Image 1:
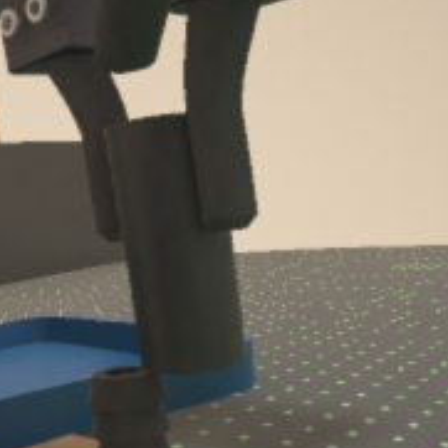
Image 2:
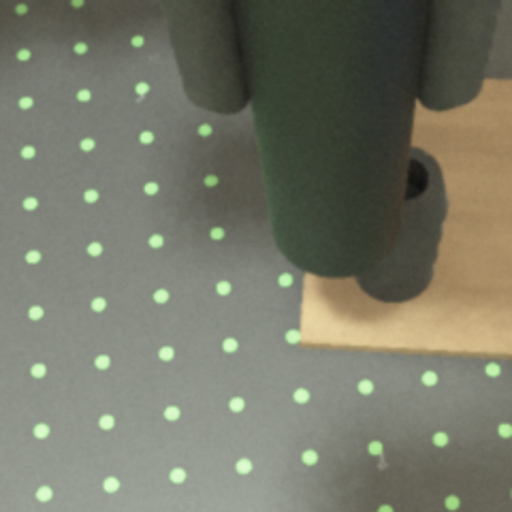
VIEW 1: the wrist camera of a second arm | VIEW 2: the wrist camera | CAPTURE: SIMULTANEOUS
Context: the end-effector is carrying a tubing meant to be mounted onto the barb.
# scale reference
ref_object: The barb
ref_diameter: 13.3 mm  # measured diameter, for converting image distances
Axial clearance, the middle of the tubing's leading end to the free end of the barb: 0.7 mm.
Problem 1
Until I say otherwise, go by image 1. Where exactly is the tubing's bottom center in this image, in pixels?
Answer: (194, 361)
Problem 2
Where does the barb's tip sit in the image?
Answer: (124, 371)
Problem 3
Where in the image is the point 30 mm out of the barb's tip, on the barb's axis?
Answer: (97, 185)
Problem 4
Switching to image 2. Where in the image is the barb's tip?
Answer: (404, 178)
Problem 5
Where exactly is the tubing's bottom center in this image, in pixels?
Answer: (336, 222)
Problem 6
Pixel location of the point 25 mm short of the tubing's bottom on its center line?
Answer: (332, 47)
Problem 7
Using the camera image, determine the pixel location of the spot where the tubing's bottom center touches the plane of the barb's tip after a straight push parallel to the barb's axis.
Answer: (336, 225)
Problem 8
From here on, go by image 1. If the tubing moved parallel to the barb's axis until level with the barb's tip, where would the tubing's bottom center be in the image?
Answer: (194, 365)
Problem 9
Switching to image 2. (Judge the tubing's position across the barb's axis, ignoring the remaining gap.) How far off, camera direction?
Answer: 8 mm too close to the camera.
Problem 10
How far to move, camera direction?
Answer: 8 mm away from the camera.
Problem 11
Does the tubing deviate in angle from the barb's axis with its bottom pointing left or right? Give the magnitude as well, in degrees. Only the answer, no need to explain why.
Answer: right, 0.1°
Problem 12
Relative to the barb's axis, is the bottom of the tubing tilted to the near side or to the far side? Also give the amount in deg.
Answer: near side, 1.3°
